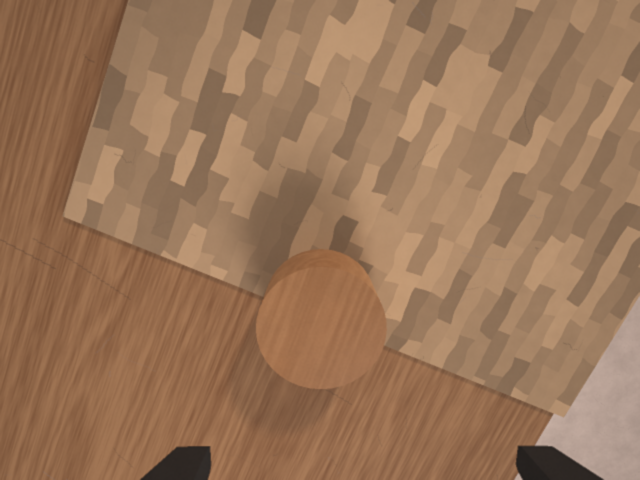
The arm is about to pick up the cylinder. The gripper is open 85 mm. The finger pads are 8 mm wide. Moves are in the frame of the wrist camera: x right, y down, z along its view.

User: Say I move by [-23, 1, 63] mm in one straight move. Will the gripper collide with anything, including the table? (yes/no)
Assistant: no

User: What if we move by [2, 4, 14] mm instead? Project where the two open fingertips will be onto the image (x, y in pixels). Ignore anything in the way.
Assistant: [230, 443] and [501, 442]

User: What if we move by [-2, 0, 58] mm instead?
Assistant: [242, 381] and [443, 381]
